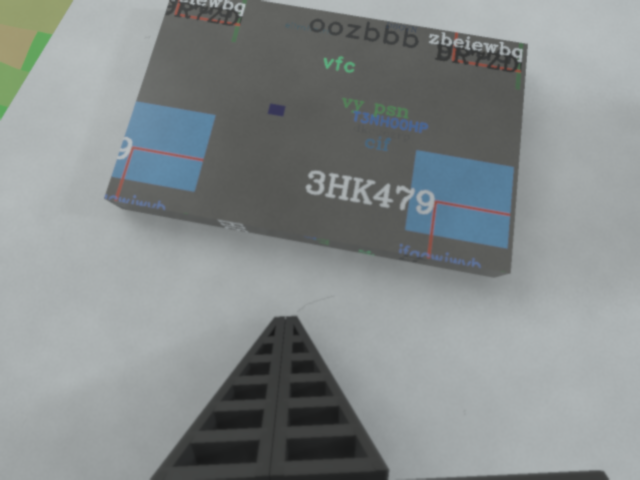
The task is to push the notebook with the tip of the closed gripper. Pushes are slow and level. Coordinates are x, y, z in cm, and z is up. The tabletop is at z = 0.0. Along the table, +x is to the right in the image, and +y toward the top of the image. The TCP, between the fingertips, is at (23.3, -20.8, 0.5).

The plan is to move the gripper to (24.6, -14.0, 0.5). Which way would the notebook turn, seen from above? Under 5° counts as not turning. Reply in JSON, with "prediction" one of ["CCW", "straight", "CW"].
{"prediction": "straight"}

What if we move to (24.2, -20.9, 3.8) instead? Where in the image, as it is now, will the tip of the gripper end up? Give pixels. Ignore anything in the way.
(310, 330)

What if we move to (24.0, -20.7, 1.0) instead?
(307, 321)
